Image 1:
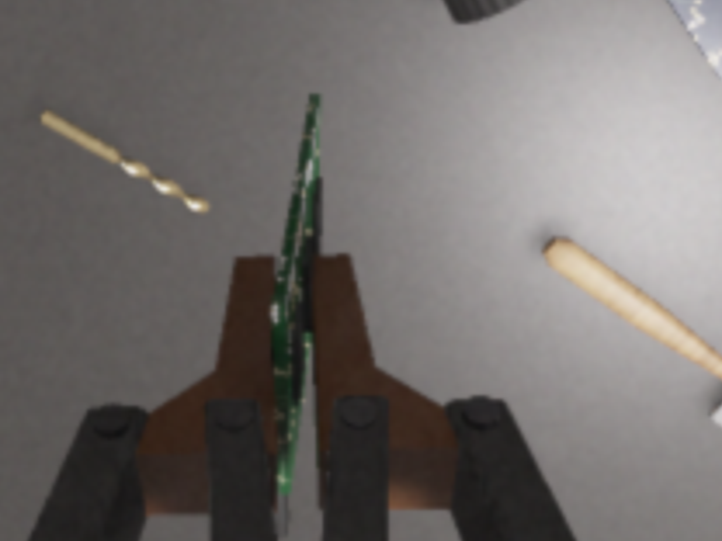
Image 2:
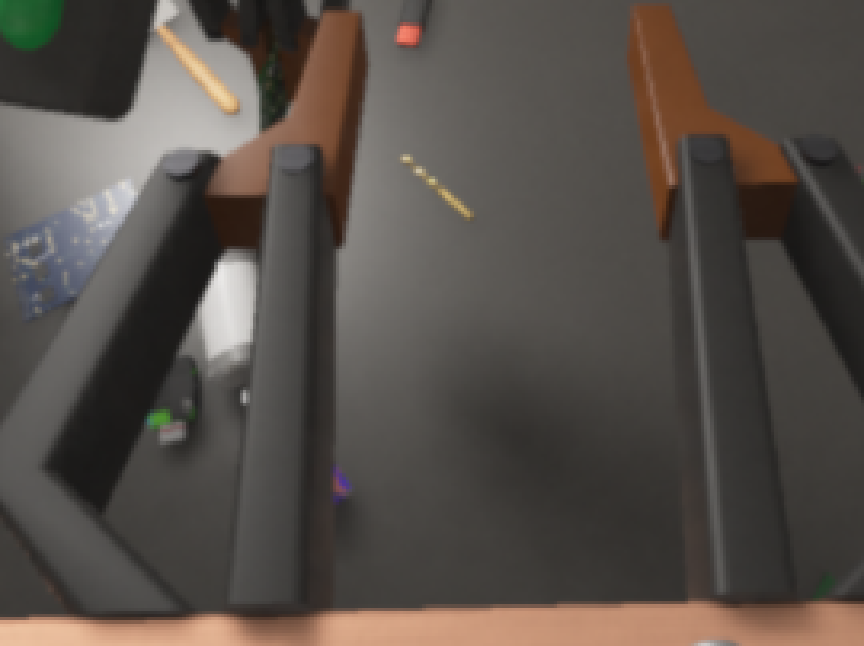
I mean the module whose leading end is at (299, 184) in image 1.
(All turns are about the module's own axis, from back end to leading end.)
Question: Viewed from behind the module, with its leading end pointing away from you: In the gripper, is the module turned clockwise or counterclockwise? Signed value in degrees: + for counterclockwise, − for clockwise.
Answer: 7
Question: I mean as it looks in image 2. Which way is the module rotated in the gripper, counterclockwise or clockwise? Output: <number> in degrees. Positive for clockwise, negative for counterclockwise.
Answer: 7
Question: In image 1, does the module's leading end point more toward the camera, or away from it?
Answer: toward
